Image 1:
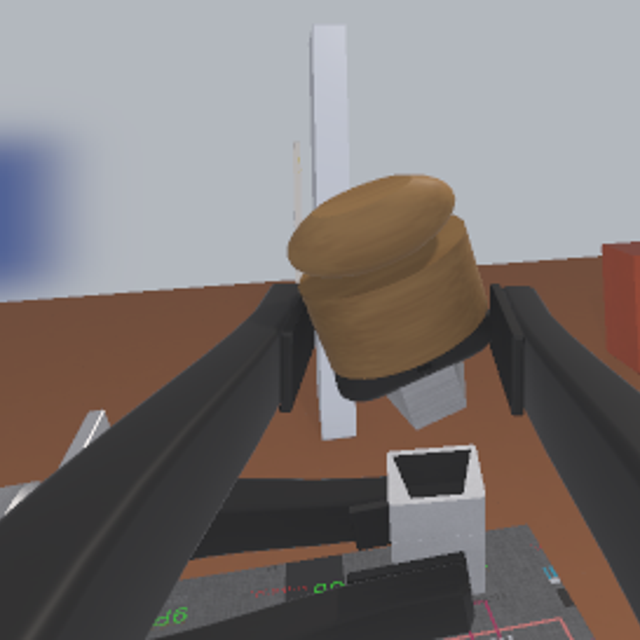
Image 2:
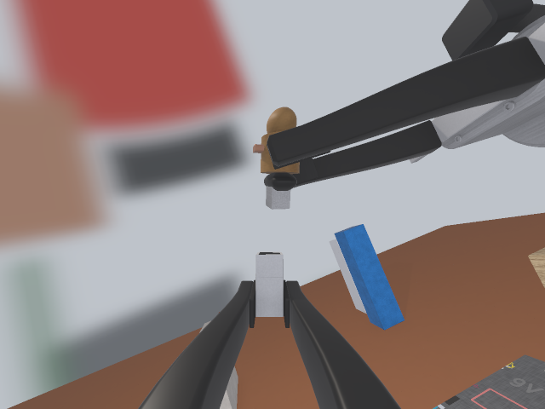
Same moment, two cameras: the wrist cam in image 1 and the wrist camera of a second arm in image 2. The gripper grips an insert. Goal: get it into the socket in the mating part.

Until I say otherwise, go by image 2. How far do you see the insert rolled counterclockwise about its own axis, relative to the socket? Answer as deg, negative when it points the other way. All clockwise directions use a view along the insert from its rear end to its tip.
+11
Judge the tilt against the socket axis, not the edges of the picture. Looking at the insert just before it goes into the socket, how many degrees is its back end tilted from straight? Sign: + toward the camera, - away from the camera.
+14°
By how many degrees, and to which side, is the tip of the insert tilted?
2° to the left
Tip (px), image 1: (434, 400)
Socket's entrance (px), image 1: (434, 473)
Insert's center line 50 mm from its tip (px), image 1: (370, 218)
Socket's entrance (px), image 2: (269, 253)
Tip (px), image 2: (277, 207)
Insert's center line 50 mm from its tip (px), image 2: (280, 122)
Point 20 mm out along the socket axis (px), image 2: (269, 219)
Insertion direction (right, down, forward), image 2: [0.00, 0.99, -0.12]
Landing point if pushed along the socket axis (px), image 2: (278, 253)
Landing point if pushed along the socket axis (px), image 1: (436, 491)
